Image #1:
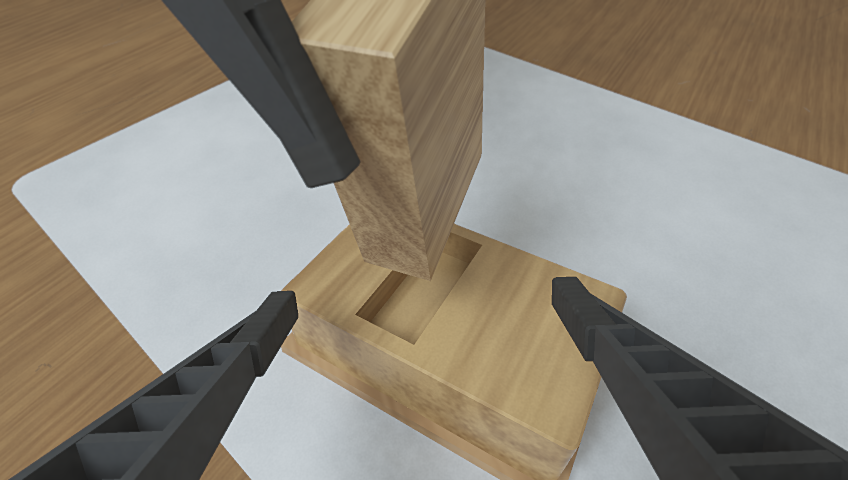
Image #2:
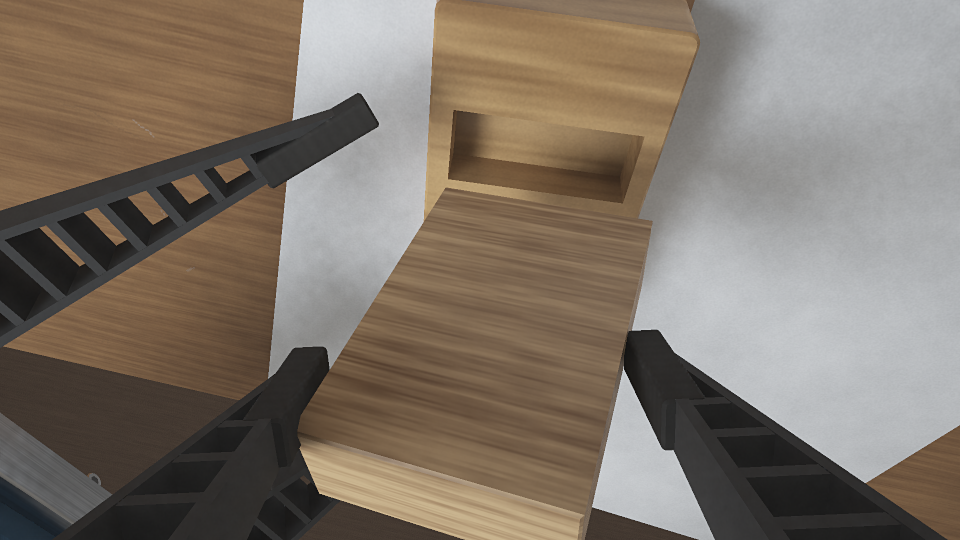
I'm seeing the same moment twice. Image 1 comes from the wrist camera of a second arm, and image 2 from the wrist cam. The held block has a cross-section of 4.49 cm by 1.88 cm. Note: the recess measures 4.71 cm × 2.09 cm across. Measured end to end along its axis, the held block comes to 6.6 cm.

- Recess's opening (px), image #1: [423, 277]
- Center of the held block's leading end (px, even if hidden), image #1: [427, 206]
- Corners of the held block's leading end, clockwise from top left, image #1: [424, 145], [479, 157], [429, 280], [367, 261]
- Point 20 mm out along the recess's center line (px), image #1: [424, 233]
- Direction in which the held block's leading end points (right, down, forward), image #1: [0.08, 0.55, 0.83]
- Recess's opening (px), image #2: [542, 158]
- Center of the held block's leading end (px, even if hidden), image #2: [544, 236]
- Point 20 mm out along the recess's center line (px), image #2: [539, 207]
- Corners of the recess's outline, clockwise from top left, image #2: [453, 109], [644, 136], [622, 203], [447, 179]
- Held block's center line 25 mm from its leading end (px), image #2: [511, 315]
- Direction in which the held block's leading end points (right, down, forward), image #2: [0.32, -0.65, 0.68]
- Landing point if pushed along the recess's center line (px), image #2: [546, 159]
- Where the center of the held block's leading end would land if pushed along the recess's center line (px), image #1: [425, 274]
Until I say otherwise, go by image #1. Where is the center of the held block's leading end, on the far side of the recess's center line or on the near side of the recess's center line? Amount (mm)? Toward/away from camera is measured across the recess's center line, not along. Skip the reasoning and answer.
1 mm to the far side
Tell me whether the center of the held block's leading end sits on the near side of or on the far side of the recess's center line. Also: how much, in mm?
1 mm to the far side
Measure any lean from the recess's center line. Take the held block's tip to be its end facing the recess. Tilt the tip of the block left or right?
Left
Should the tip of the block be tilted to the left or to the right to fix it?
The tip should be tilted to the left.
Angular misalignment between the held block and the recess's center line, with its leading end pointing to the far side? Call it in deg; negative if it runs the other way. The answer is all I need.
12
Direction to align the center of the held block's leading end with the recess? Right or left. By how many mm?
1 mm left
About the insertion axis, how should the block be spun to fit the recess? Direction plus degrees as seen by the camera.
CW 9°
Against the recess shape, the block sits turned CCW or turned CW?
CCW
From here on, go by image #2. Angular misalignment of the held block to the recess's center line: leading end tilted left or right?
Right
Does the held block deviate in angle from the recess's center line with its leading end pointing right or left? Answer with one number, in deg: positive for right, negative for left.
14
